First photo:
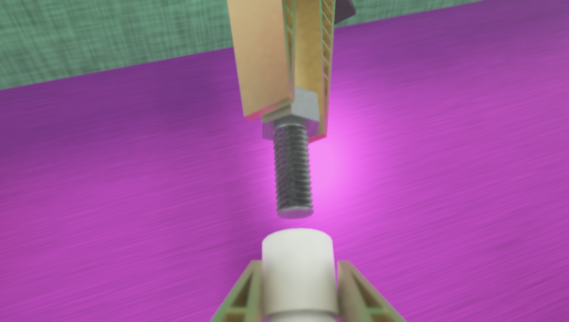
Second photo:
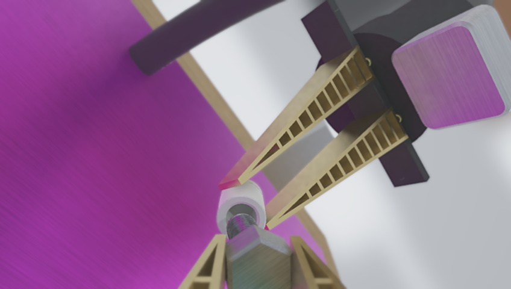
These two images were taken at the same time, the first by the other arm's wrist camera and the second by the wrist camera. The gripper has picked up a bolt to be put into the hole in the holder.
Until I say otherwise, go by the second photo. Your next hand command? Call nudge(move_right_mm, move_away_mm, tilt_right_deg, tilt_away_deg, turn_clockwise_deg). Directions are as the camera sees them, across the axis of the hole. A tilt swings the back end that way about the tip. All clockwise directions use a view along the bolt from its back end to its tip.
nudge(-0.1, 0.0, -8, 4, 0)
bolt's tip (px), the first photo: [295, 214]
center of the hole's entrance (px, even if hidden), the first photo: [297, 241]
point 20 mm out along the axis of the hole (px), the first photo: [293, 172]
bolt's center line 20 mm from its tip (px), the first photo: [291, 143]
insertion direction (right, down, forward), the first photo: [0.03, 0.84, -0.53]
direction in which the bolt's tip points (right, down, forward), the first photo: [0.05, 0.92, -0.40]
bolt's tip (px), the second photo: [241, 227]
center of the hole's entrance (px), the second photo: [241, 219]
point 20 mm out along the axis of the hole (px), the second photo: [240, 244]
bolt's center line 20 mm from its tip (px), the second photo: [251, 251]
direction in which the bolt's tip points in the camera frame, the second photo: [-0.18, -0.11, 0.98]
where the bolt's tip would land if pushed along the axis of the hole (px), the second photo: [241, 219]
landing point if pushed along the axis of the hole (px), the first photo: [296, 241]

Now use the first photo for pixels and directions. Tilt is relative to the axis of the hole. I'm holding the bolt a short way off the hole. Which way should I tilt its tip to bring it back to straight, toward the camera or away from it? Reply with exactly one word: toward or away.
toward

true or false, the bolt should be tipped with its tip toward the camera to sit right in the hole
true

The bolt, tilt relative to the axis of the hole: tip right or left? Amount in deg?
1° right
